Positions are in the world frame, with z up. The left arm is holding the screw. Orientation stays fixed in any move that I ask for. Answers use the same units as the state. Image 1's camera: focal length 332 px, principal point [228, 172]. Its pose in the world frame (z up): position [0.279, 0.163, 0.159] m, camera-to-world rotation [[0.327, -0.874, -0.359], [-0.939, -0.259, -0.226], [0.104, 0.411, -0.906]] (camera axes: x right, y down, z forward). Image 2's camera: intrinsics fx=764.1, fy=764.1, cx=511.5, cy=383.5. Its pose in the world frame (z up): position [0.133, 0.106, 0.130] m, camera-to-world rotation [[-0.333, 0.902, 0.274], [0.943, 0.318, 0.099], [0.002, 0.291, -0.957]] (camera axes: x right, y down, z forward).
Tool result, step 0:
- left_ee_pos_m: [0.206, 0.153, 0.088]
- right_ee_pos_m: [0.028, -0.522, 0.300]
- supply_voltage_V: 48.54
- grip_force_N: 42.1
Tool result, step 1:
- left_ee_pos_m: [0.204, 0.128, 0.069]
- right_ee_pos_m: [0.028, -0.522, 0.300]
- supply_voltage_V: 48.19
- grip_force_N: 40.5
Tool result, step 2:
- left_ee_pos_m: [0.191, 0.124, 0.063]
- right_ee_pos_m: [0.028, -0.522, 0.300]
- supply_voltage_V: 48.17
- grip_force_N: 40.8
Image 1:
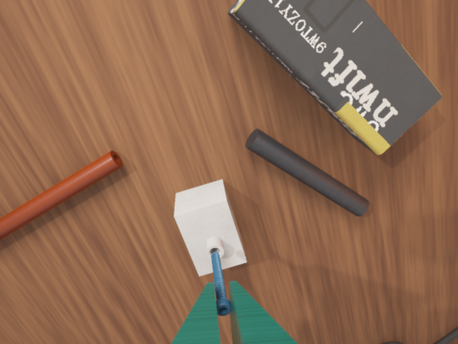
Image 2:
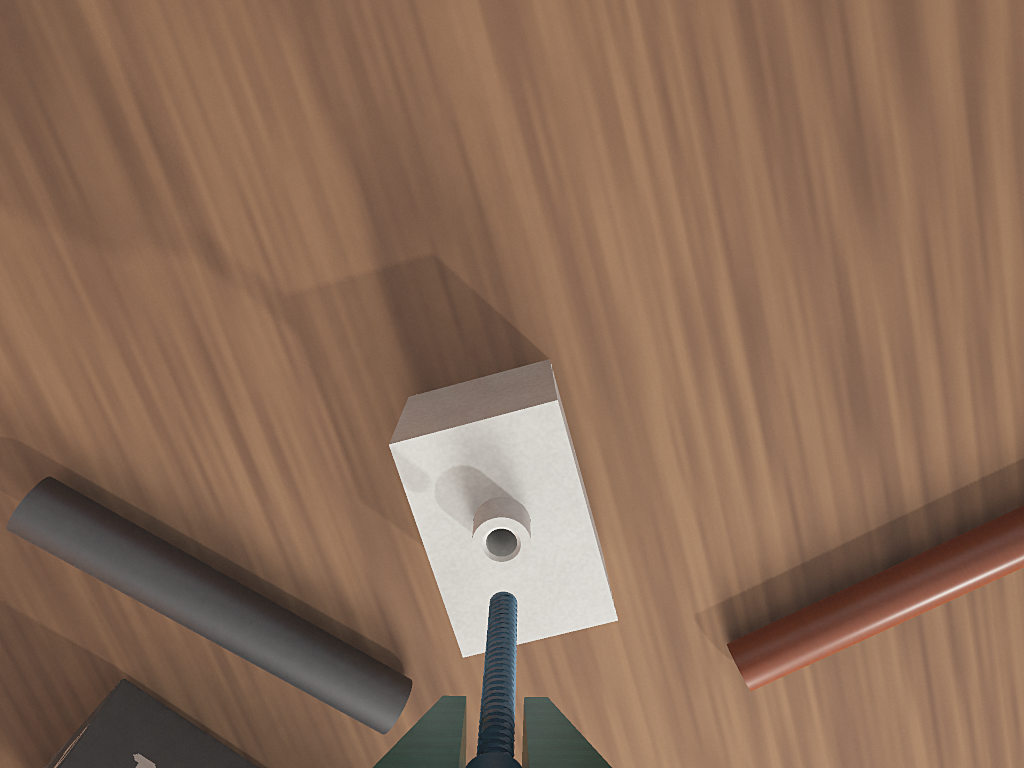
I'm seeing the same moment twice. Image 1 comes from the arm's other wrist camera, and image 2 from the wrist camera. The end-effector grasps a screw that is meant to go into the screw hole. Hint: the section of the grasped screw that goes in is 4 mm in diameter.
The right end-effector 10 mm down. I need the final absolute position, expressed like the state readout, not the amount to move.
[0.028, -0.522, 0.290]
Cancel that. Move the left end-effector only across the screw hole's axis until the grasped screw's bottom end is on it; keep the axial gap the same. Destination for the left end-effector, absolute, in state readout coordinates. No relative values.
[0.187, 0.122, 0.063]
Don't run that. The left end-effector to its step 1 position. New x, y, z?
[0.204, 0.128, 0.069]
